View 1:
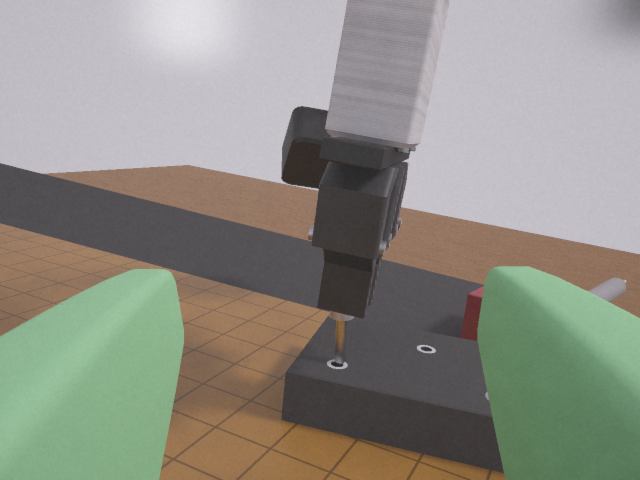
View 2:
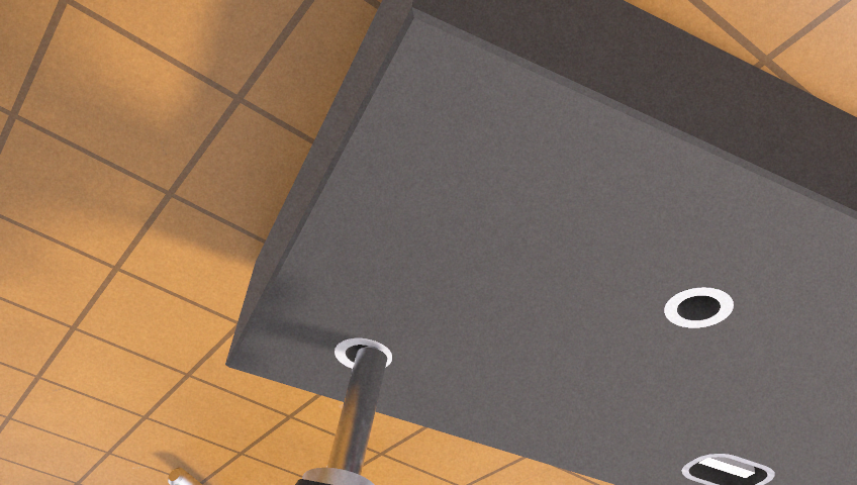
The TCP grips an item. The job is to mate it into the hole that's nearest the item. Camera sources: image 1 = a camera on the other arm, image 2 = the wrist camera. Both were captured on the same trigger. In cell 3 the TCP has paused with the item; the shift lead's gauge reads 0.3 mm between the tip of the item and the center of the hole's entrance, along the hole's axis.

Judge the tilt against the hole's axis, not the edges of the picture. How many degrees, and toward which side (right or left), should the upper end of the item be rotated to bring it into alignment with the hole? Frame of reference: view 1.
4° to the right
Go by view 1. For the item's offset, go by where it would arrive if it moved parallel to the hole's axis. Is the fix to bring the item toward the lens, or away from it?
Toward the lens, 1.4 mm.
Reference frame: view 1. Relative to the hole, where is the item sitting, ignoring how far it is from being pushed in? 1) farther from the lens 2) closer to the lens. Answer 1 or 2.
1
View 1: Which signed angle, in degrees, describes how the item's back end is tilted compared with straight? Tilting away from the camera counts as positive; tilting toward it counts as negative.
-2°
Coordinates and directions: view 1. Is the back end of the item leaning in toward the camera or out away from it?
toward
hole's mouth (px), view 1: (337, 364)
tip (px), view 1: (340, 362)
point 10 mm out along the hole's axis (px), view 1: (340, 338)
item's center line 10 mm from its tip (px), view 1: (341, 336)
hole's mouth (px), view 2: (363, 354)
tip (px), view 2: (373, 352)
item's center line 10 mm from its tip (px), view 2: (355, 422)
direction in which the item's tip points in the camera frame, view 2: [0.16, -0.75, 0.65]
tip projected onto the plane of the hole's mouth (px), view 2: (373, 350)
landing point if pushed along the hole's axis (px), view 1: (340, 362)
